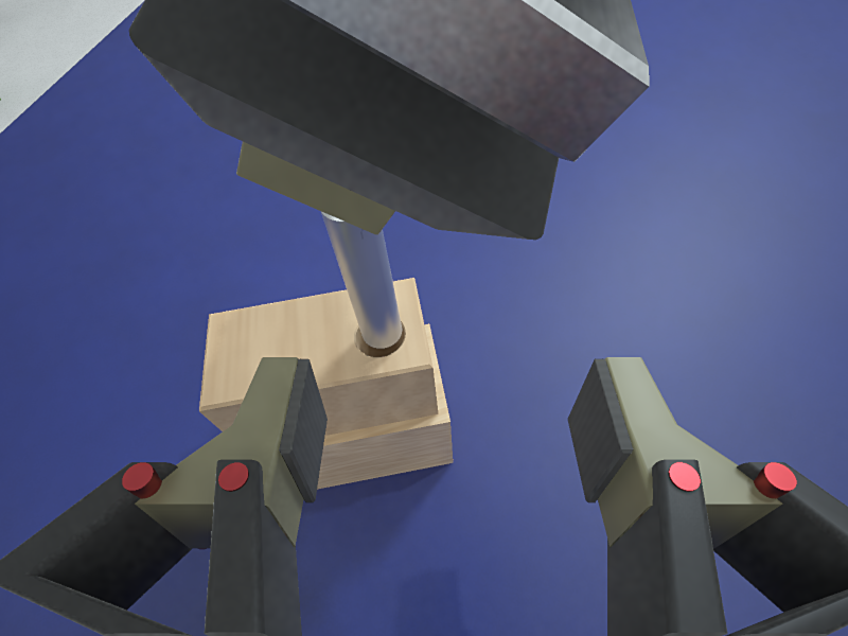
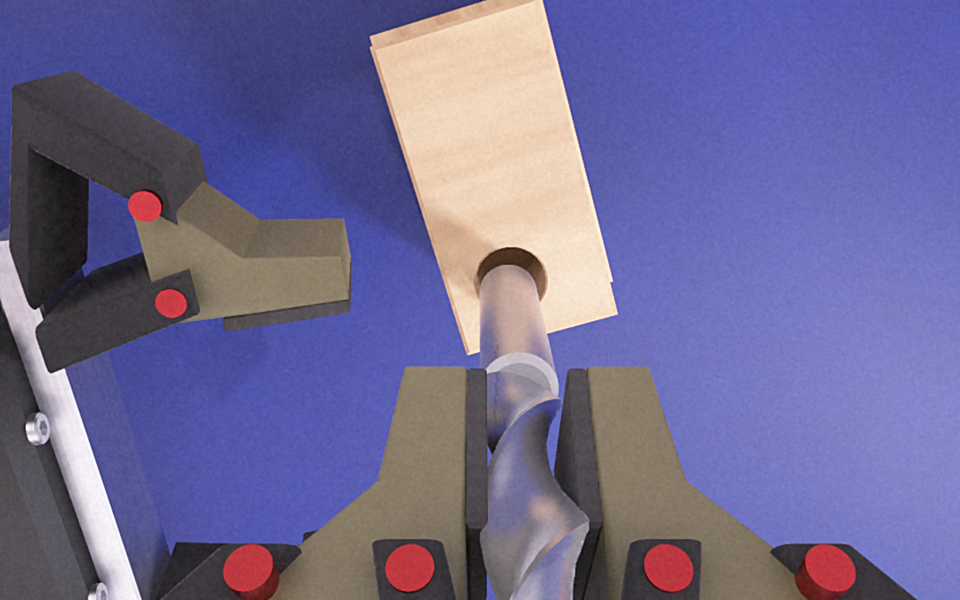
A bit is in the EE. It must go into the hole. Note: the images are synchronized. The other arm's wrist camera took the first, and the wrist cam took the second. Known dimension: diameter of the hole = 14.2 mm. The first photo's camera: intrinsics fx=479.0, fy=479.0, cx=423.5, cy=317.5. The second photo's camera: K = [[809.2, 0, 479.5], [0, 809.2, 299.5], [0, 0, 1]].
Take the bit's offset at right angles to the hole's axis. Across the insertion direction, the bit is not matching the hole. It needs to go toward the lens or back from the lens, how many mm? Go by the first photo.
Back from the lens, 1.1 mm.

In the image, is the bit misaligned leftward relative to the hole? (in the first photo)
No

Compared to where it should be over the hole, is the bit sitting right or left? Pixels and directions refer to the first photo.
right
